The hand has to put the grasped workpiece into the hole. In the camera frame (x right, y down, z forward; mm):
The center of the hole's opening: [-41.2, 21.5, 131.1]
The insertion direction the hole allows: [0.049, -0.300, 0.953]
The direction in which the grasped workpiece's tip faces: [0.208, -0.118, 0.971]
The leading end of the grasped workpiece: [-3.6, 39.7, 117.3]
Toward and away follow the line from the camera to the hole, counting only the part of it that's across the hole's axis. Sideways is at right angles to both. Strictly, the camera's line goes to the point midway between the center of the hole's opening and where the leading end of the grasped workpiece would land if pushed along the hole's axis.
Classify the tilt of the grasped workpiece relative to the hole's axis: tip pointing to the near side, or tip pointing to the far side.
far side
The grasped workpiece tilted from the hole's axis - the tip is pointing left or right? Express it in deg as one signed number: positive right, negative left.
13
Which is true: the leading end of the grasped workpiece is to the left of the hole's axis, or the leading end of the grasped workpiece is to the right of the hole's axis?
right
